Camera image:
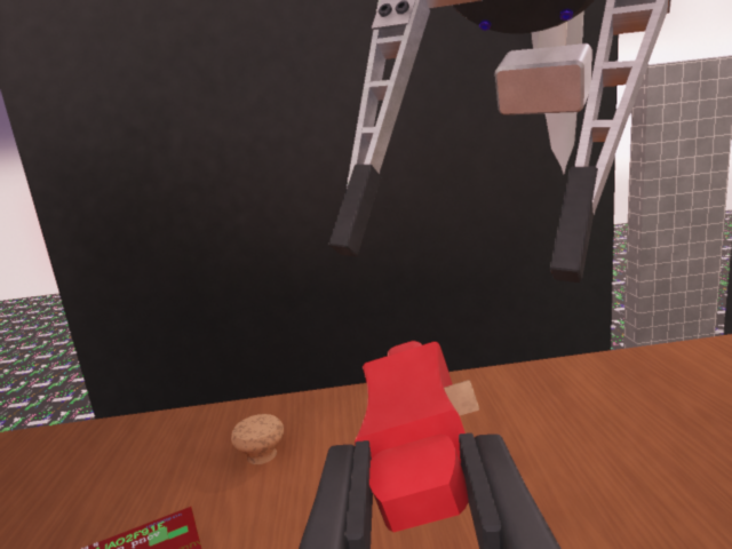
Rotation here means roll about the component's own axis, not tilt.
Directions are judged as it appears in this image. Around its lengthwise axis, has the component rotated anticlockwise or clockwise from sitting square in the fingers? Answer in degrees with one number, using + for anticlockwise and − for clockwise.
13

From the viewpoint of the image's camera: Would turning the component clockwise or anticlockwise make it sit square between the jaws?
clockwise

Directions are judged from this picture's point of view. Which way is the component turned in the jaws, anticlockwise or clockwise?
anticlockwise

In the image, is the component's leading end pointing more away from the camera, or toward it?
away

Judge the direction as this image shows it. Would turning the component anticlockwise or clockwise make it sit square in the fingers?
clockwise
